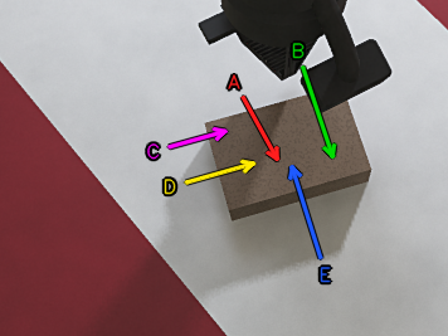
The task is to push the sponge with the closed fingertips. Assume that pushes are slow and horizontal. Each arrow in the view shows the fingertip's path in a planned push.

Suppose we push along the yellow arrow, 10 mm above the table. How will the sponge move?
It slides along with almost no turn.
